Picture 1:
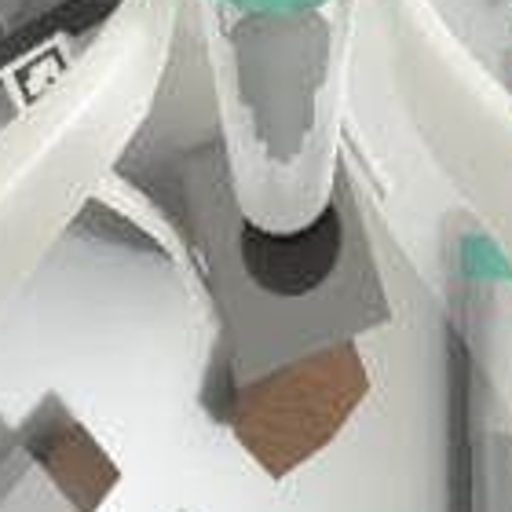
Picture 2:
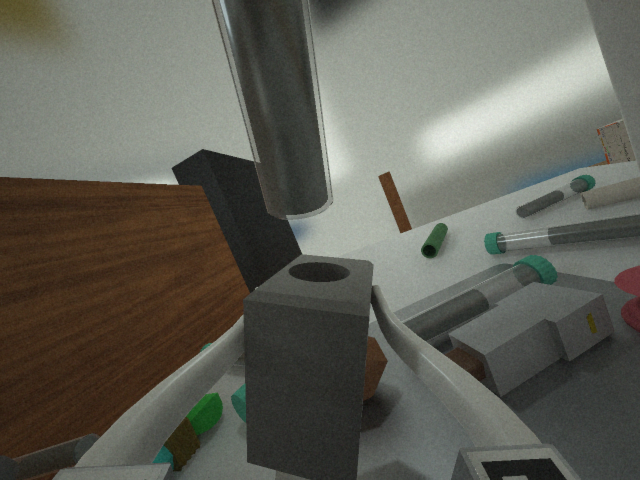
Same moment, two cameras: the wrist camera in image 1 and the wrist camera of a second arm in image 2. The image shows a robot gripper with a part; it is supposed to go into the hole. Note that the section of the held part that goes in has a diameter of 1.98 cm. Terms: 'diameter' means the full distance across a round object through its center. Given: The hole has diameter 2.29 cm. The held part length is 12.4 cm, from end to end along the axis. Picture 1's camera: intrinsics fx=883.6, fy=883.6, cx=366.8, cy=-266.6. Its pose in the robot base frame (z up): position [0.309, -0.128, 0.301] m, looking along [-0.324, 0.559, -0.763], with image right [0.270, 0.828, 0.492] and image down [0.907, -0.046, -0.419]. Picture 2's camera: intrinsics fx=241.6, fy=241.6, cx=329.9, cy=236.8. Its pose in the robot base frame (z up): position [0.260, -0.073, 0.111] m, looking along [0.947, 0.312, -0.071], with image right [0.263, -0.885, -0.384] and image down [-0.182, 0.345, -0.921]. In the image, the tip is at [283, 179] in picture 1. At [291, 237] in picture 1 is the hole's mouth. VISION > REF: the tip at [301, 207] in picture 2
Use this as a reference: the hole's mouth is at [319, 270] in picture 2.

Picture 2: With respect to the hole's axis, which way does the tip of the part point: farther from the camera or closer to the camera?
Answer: farther

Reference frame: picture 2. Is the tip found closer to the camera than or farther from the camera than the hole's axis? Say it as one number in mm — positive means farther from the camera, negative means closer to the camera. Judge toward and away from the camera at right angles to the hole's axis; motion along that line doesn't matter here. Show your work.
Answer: Tip at [301, 207], hole at [319, 270]
Gap along the axis ≈ 24.3 mm
Pushed straight in, it lands at [299, 283]
Its miss has a component of 13.2 px closer to the camera
Scale that way ≈ 1.0 px/mm
Offset = 13.2 / 1.0 = 13.2 mm
=> -13.2

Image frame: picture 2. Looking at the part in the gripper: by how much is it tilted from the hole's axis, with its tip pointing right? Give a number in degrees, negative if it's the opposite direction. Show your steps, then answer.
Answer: Tip at [301, 207]
30 mm back along its center line: [278, 90]
If it were straight, that would be at [303, 98]
The difference has a component of 21.6 px left
At about 3.91 px/mm, that's 21.6 / 3.91 = 5.5 mm
Its tail end leans asin(5.5 / 30) = 11° that way, so its tip points right
=> 11
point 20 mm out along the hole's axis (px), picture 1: [291, 256]
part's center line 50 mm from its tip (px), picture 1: [281, 96]
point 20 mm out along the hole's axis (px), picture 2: [321, 217]
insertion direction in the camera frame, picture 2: [-0.04, 0.98, 0.18]
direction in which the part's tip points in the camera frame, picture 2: [0.12, 0.87, 0.47]
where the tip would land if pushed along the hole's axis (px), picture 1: [283, 165]
